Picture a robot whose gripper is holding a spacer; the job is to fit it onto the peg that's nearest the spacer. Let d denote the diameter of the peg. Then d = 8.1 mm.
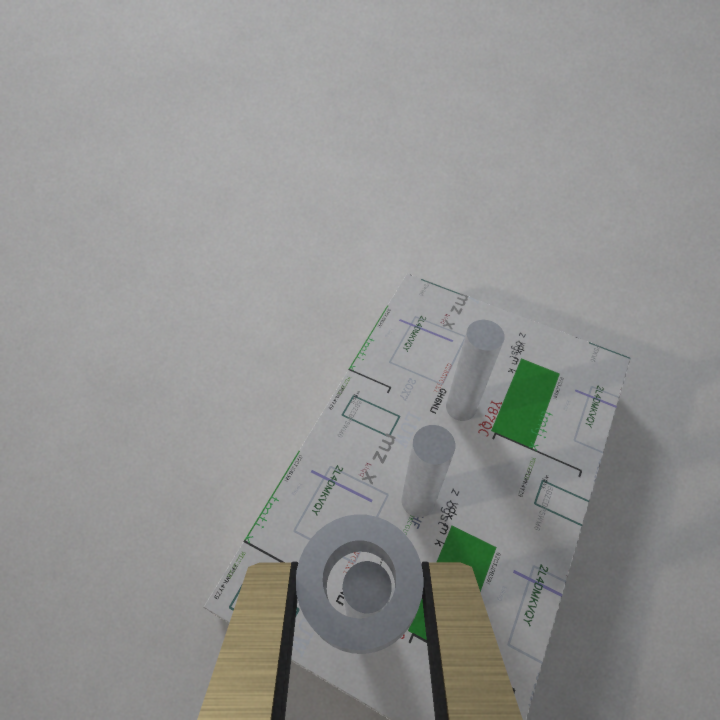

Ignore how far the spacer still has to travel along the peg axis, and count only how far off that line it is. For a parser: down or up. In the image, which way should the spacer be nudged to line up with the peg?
up
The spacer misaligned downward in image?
Yes
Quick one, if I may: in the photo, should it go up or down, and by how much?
Up, 0.7 mm
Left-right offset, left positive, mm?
1.0 mm
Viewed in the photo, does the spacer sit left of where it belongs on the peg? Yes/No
Yes
